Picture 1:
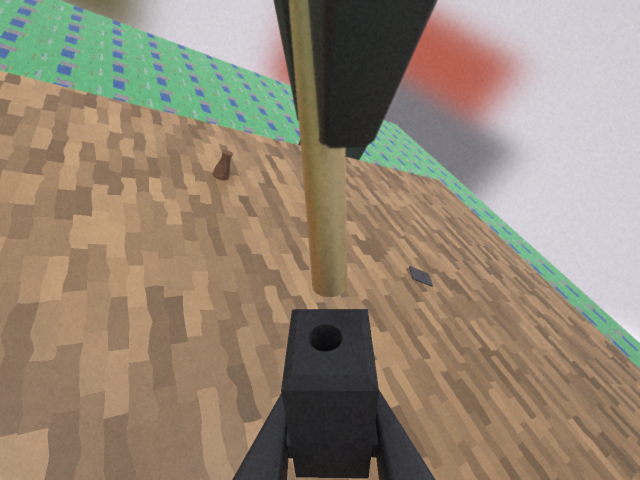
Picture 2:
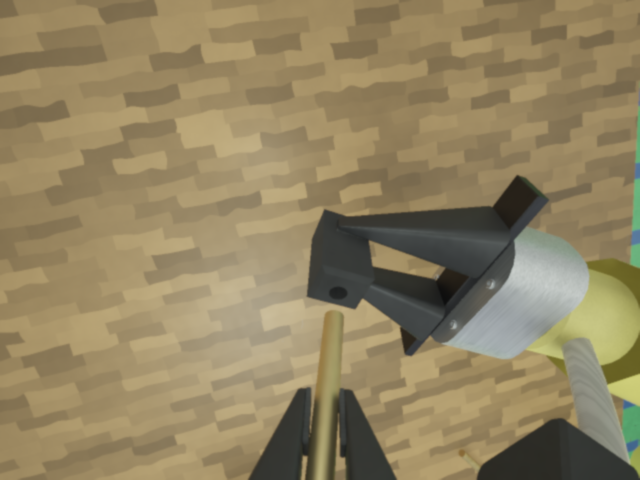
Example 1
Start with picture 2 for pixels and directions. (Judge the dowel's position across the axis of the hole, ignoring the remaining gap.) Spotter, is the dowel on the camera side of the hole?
Yes
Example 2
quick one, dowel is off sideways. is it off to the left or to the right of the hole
to the left
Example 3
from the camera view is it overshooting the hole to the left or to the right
to the left
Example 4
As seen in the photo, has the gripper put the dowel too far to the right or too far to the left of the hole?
It has put it too far to the left.
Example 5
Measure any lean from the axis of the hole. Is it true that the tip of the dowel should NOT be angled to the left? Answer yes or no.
no
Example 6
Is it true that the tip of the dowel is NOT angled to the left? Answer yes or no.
yes
